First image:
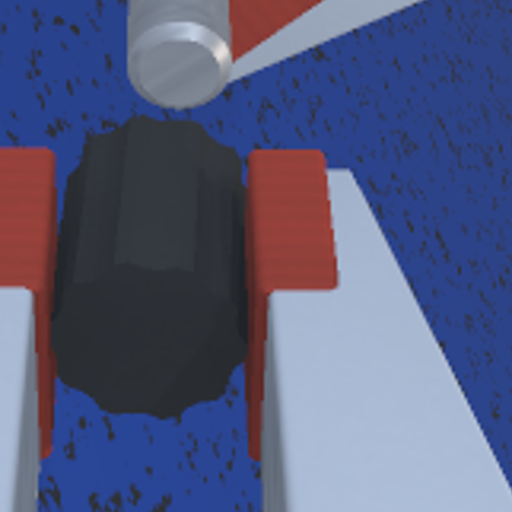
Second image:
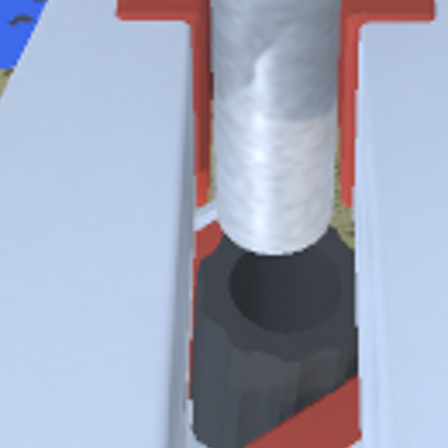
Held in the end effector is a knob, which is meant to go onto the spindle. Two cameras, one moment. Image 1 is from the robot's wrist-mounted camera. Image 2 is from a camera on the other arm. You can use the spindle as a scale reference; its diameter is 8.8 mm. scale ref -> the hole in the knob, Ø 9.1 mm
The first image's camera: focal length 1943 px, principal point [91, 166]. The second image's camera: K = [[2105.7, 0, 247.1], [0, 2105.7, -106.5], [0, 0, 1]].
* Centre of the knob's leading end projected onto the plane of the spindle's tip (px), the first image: [158, 97]
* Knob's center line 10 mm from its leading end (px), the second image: [277, 354]
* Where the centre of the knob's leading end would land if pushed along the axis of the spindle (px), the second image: [286, 185]
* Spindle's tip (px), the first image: [179, 72]
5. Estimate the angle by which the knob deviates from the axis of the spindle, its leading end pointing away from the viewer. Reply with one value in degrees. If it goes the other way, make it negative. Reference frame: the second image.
-0.8
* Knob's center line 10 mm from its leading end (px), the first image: [152, 268]
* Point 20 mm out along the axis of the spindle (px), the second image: [273, 365]
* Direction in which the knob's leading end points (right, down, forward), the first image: [0.07, -0.56, 0.82]
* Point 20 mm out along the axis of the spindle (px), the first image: [181, 222]
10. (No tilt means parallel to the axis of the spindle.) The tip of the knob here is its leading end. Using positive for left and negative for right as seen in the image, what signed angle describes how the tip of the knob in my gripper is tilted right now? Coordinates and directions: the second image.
-3.3°
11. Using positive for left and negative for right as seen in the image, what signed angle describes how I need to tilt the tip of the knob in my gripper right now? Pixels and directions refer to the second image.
3.3°
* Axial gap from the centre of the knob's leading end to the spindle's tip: 12.9 mm
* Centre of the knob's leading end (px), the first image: [158, 190]
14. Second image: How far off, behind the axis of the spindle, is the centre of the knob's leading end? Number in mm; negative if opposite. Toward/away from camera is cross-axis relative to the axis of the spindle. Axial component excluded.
2.9
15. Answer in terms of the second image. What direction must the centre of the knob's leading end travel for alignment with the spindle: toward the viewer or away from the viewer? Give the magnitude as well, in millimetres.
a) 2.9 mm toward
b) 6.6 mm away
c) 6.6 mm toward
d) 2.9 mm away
a
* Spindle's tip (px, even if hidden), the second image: [274, 215]
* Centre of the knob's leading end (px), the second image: [285, 285]
